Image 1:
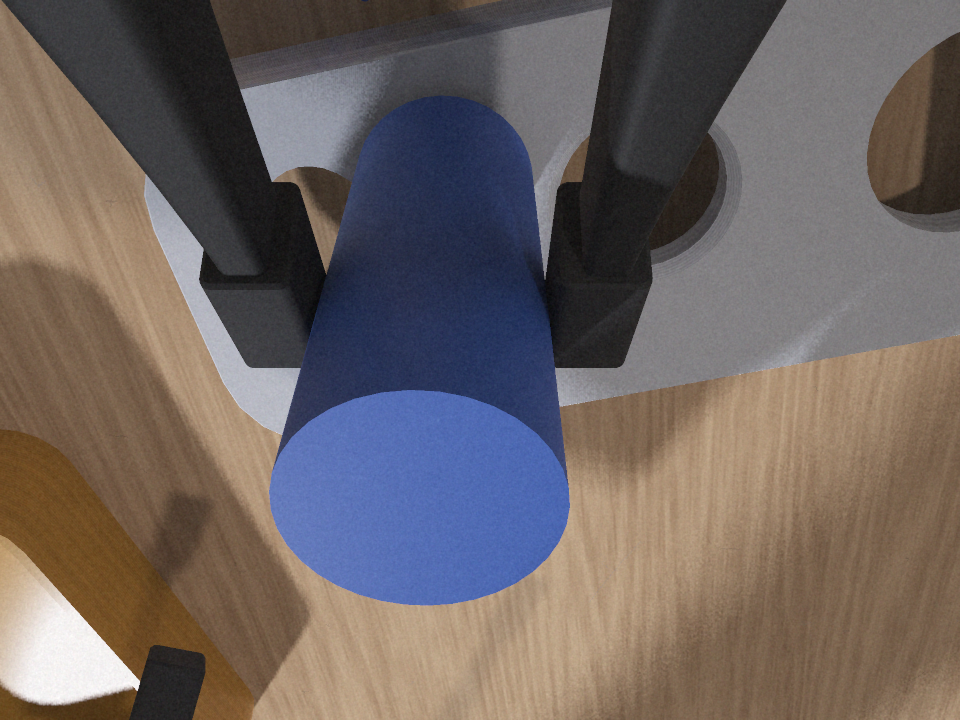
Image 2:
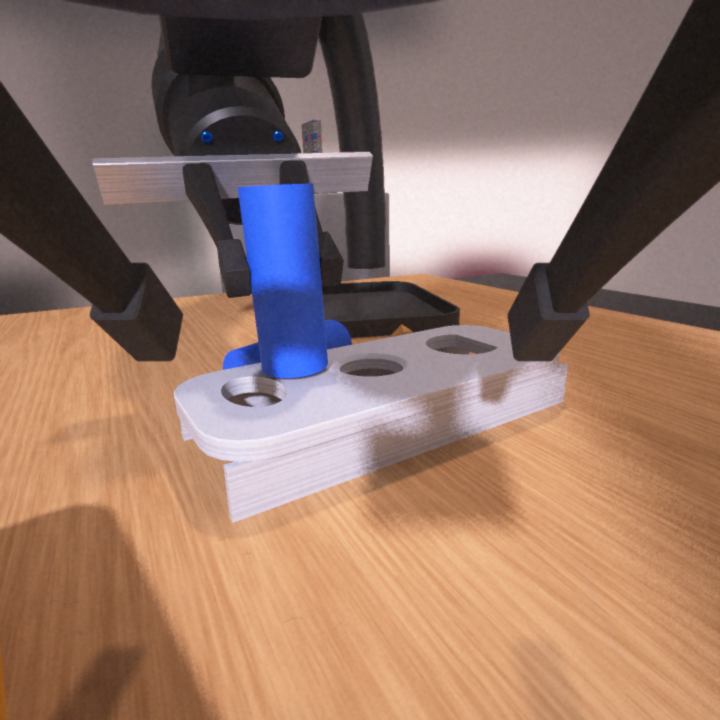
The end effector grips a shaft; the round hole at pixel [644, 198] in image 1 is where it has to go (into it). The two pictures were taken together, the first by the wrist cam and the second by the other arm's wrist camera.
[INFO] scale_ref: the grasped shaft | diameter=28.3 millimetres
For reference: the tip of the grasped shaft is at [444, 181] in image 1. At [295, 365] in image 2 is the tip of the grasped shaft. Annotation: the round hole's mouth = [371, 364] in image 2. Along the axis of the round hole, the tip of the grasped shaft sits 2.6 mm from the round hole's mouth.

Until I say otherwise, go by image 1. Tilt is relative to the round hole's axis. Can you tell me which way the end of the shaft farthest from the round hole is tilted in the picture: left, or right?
Left
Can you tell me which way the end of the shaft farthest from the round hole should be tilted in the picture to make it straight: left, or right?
Right
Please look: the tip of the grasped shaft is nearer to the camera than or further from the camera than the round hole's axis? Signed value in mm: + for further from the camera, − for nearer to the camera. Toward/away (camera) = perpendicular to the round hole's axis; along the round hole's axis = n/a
-13.3
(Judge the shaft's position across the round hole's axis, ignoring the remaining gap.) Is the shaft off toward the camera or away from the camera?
toward the camera
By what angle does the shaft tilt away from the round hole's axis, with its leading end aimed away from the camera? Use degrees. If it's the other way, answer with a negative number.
0
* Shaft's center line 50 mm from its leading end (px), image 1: [431, 365]
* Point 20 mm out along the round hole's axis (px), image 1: [670, 255]
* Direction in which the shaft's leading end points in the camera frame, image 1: [0.00, -0.59, 0.81]
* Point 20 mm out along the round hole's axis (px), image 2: [370, 320]
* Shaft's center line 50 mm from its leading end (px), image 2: [282, 247]
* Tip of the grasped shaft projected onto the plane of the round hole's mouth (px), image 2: [295, 371]
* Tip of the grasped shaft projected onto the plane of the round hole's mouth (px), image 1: [444, 175]
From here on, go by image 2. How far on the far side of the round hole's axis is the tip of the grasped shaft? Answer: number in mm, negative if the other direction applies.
-5.4
